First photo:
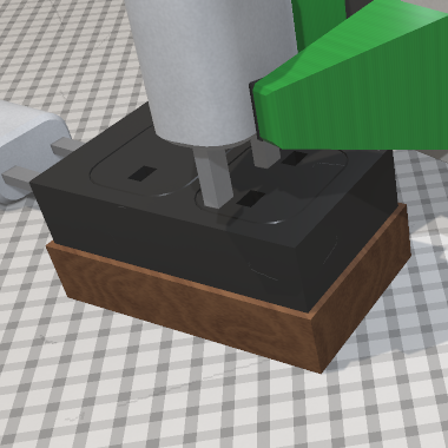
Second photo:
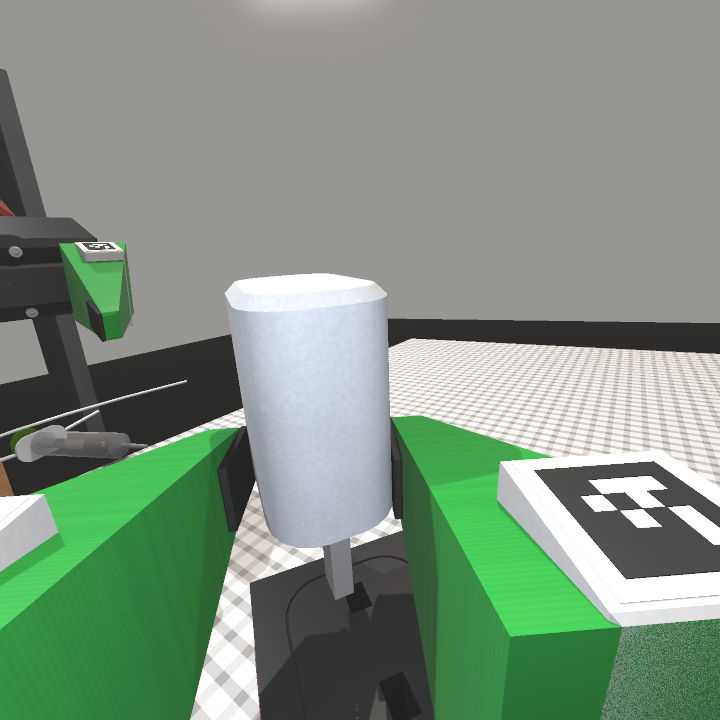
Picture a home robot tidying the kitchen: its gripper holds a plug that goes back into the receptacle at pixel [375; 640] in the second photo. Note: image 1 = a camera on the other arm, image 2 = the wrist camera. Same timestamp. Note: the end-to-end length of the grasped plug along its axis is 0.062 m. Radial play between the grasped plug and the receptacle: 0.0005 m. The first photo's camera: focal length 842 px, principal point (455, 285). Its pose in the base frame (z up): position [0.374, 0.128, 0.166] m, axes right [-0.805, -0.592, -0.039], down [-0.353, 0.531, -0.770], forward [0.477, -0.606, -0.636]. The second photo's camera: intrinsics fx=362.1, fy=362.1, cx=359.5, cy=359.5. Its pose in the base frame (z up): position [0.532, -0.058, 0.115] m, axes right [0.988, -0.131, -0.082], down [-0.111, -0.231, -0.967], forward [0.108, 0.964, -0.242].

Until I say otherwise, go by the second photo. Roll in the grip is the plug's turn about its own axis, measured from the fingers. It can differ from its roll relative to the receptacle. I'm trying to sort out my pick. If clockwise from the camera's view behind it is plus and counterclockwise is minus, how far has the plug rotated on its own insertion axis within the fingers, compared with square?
-20°
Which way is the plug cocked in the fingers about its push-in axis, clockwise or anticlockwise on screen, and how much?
anticlockwise, 20°
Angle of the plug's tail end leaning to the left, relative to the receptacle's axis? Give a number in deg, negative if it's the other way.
-1
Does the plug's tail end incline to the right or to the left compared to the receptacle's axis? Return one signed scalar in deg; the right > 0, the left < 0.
1
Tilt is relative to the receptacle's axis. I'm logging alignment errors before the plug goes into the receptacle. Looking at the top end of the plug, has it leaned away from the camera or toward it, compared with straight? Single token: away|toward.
toward
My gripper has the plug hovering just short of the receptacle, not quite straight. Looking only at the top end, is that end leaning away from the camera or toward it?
Toward the camera.
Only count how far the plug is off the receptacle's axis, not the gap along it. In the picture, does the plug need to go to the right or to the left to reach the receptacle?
It needs to go to the right.
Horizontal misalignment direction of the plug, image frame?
left
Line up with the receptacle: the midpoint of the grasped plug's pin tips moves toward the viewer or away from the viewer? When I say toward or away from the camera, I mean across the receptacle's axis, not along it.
toward
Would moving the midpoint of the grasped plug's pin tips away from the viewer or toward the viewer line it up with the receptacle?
toward
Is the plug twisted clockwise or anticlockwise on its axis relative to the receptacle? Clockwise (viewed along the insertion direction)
anticlockwise
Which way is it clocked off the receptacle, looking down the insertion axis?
Counterclockwise
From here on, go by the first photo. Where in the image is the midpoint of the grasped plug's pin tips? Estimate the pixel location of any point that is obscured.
(244, 182)
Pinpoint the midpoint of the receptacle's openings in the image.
(273, 177)
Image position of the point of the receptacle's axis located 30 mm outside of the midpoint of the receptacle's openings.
(252, 77)
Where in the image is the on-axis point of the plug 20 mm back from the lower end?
(231, 108)
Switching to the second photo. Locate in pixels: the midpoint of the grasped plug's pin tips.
(323, 547)
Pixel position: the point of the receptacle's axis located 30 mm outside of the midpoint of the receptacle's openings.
(363, 512)
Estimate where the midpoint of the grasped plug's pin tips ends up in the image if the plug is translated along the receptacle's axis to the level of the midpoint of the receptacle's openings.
(328, 582)
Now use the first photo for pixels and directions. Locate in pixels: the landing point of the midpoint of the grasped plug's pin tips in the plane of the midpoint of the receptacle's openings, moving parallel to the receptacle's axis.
(252, 215)
